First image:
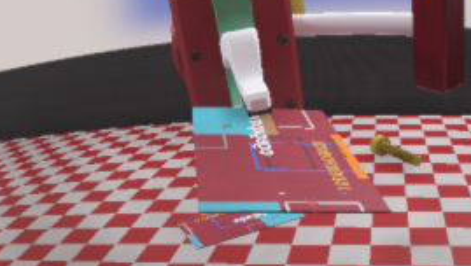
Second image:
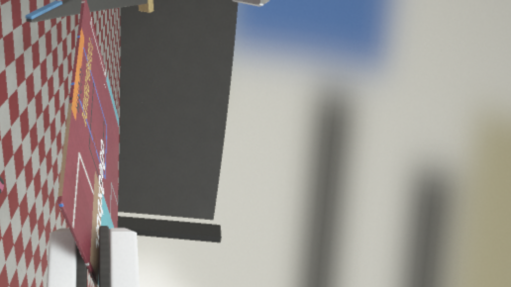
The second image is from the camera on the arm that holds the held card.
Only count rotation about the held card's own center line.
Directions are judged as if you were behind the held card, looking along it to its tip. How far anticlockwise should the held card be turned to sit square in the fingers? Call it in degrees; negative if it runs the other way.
-13
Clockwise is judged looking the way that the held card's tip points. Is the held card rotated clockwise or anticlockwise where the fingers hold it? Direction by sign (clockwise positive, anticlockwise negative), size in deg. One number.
-13
